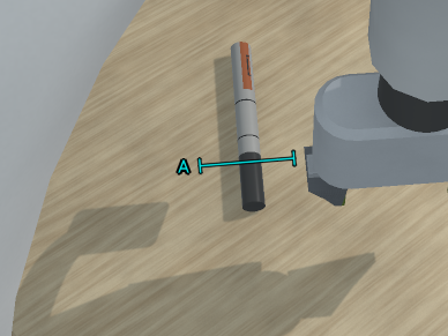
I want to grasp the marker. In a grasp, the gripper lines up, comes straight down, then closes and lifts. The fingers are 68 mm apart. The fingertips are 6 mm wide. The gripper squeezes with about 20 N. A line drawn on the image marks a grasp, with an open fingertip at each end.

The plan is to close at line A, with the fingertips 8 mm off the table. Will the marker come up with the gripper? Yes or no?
Yes
